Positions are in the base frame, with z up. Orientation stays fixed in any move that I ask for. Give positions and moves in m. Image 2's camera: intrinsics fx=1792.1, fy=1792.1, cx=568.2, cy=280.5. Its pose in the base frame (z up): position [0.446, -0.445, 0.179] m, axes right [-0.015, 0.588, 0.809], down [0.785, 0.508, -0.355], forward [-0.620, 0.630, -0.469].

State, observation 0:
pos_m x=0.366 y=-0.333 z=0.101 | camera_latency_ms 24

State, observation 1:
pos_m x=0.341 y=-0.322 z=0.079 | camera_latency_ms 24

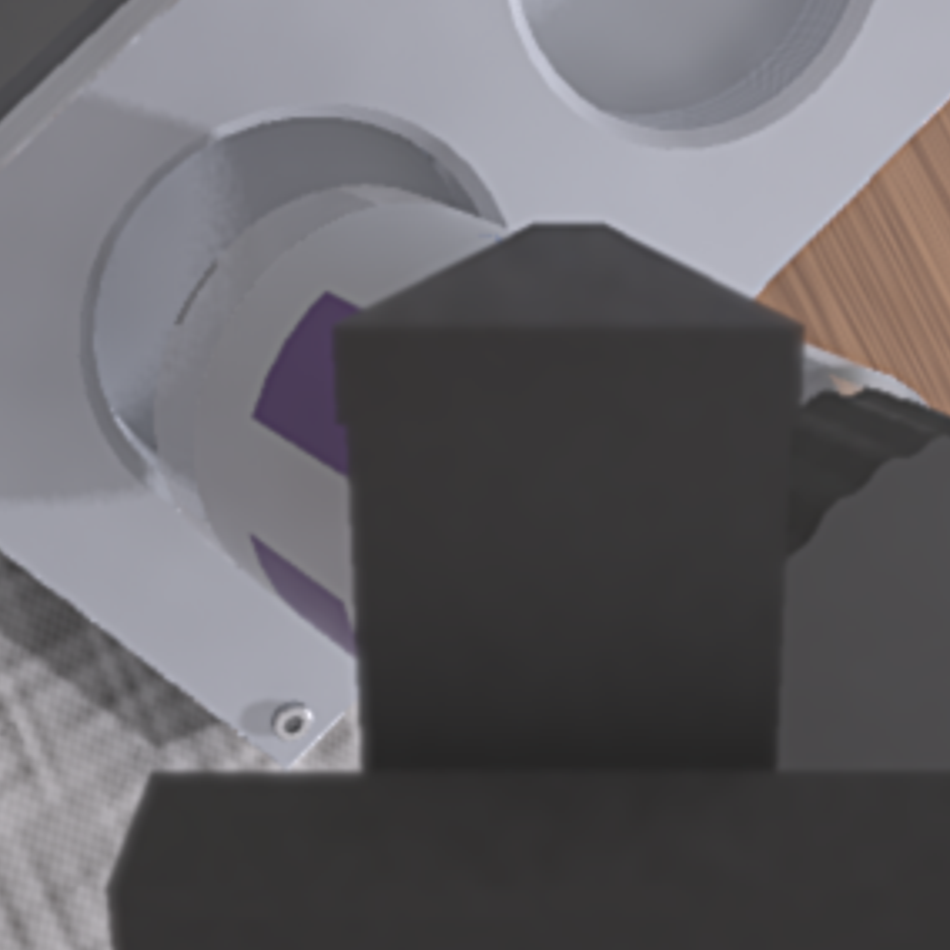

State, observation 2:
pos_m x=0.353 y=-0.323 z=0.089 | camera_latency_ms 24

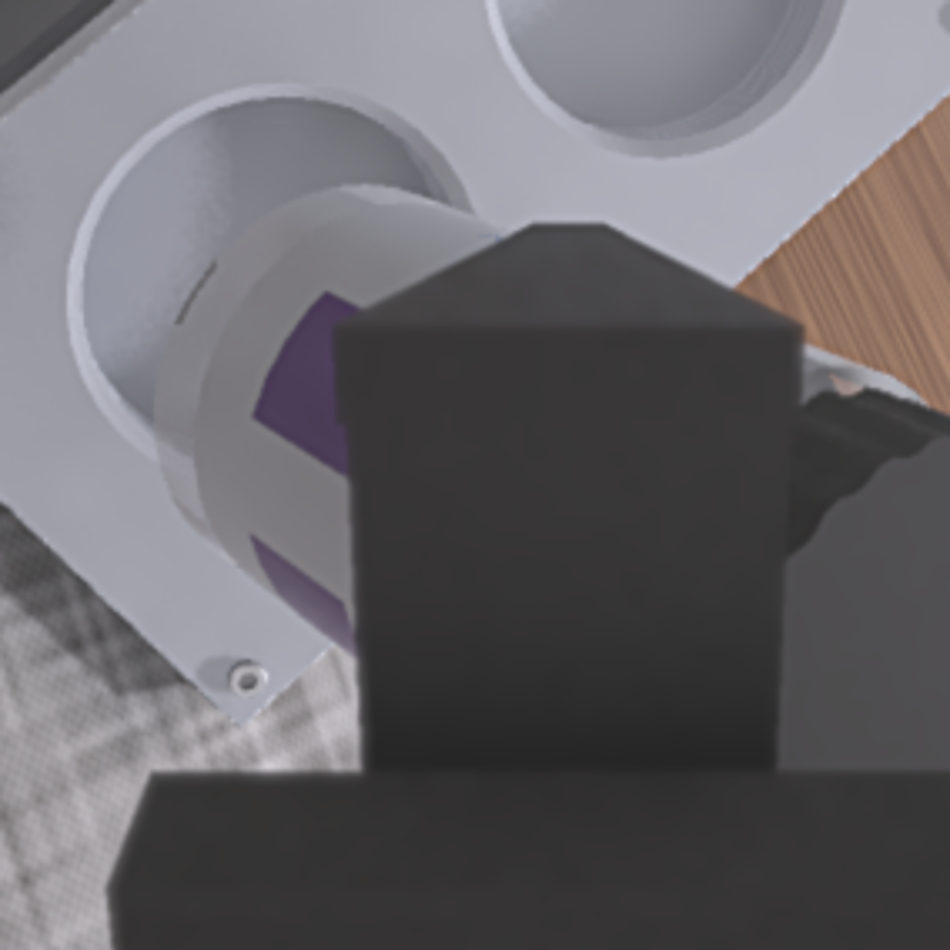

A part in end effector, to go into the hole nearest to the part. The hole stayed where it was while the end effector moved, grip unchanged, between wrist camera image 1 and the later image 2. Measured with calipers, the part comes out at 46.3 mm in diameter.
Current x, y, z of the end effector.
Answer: x=0.353 y=-0.323 z=0.089

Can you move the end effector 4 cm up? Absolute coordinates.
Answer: x=0.353 y=-0.323 z=0.129
